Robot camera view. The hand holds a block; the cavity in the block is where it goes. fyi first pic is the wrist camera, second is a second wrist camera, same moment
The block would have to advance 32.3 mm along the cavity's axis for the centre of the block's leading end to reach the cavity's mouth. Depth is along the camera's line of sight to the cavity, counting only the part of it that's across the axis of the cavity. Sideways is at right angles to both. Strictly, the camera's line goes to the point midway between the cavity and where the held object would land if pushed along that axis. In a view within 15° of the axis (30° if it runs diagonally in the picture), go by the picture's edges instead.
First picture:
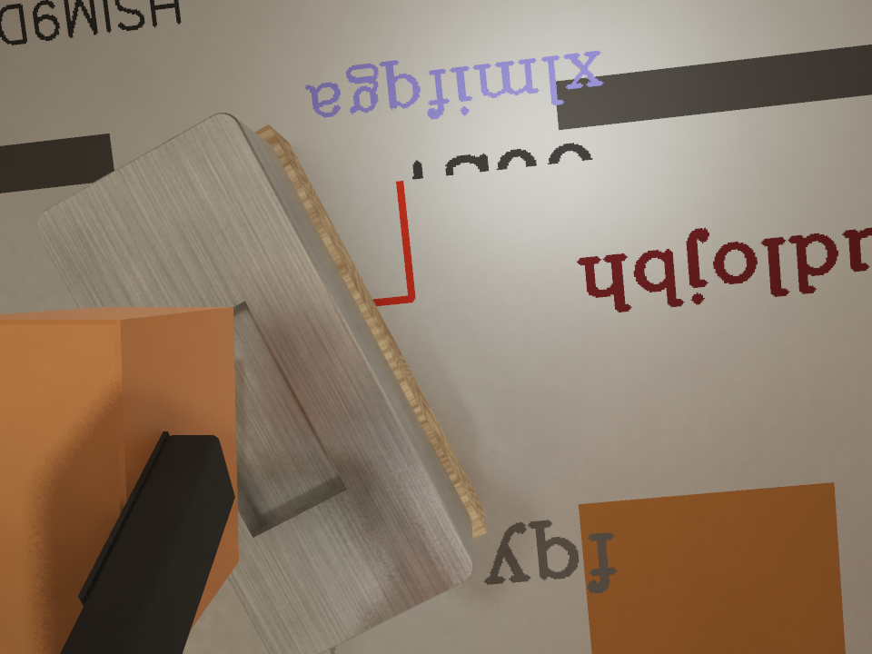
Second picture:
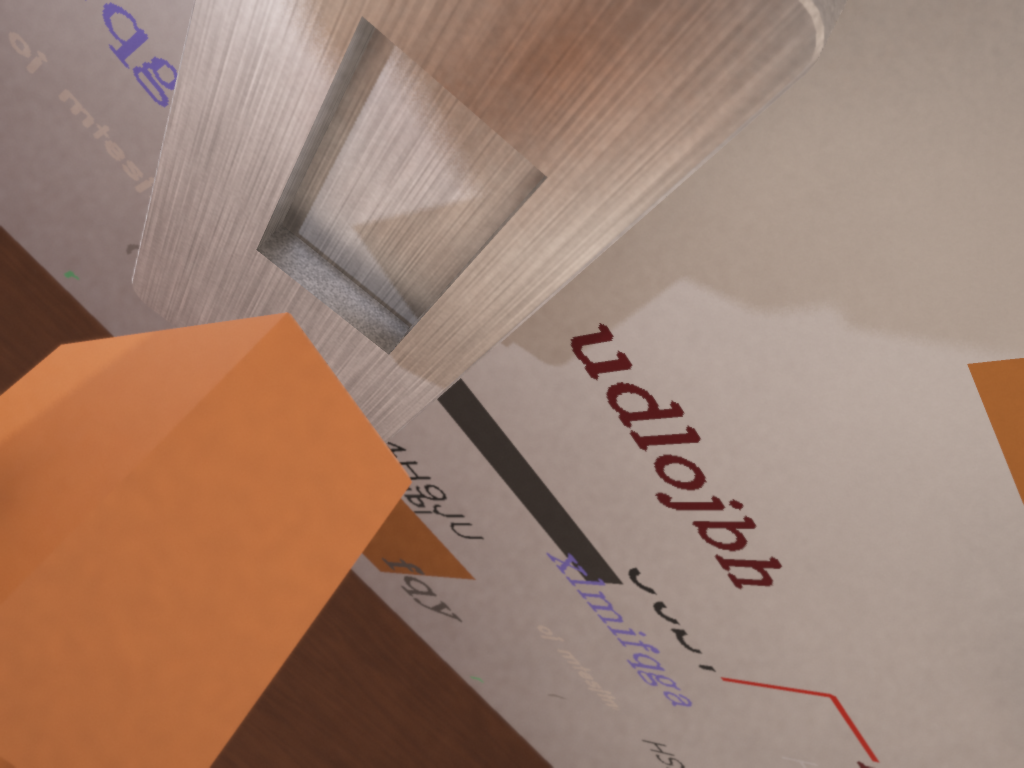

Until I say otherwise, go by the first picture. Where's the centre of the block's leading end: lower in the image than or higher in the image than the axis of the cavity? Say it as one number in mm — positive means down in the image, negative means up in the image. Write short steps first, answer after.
Leading end at (175, 435), cavity at (249, 420)
Gap along the axis ≈ 32.3 mm
Pushed straight in, it lands at (237, 402)
Its miss has a component of 21.5 px up in the image
Scale that way ≈ 4.14 px/mm
Offset = 21.5 / 4.14 = 5.2 mm
Final answer: -5.2

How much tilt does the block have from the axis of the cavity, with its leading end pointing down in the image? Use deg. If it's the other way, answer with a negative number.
-1

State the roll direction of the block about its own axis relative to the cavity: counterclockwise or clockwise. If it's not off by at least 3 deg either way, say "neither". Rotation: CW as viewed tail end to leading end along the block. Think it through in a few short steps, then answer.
Across its leading end, its midline runs from (171, 309) to (179, 557)
Matched to the cavity, that would run from (112, 324) to (236, 543)
So it's rolled about 28° clockwise
Final answer: Clockwise

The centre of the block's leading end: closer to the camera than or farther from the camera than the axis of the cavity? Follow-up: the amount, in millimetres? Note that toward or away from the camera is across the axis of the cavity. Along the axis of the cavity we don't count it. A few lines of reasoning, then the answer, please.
The first picture: leading end at (175, 435), cavity at (249, 420)
The second picture: leading end at (222, 403), cavity at (378, 219)
Let g be the gap along the axis, d the offset away from the first picture's camera, and s the offset downward in the first picture
s ≈ -5.2 mm
In the first picture it looks 12.4 mm out along the axis: 0.38 g + 0.92 d + 0.04 s = 12.4
In the second picture it looks 28.7 mm out along the axis: 0.79 g - 0.08 d - 0.61 s = 28.7
Solving: g = 32.3 mm, d = 0.3 mm
Final answer: Farther, 0.3 mm

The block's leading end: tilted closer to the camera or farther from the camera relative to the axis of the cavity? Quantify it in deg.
Farther, 2 deg

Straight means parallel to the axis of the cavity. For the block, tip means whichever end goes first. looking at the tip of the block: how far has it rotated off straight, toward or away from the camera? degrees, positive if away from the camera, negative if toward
+2°
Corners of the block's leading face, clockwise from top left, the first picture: (112, 309), (231, 309), (236, 557), (121, 557)
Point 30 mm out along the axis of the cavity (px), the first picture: (195, 454)
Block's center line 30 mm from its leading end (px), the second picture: (24, 611)
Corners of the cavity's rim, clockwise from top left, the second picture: (362, 15), (547, 177), (388, 354), (256, 249)
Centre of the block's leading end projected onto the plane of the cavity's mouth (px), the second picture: (368, 240)
